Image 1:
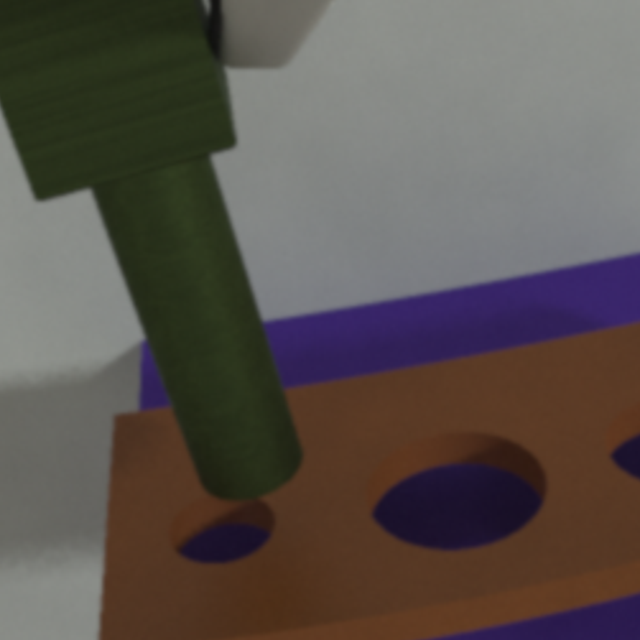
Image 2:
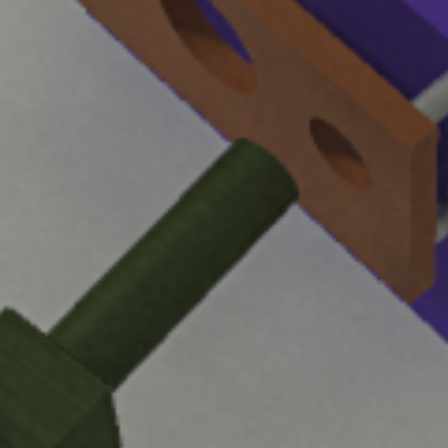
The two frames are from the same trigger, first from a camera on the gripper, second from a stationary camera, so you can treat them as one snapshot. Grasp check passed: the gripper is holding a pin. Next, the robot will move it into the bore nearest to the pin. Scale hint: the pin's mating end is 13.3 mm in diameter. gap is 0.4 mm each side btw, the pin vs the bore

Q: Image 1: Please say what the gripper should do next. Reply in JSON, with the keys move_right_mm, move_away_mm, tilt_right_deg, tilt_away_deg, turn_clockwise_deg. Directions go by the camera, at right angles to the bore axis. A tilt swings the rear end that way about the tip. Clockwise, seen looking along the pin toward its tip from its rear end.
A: {"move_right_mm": -5.2, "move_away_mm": 1.6, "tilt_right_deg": 7, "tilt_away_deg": 0, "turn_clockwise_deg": 0}
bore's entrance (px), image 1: [221, 527]
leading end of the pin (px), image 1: [250, 464]
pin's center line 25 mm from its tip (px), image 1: [193, 298]
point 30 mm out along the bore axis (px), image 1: [181, 336]
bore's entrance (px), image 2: [339, 154]
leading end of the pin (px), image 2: [266, 170]
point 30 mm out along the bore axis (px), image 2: [196, 273]
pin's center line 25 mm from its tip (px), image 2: [158, 281]
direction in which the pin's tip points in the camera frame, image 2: [0.64, -0.65, 0.41]
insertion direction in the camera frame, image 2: [0.72, -0.59, 0.36]
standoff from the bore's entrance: 0.0107 m
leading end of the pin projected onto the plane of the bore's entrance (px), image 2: [316, 129]
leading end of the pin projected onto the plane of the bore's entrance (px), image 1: [262, 527]
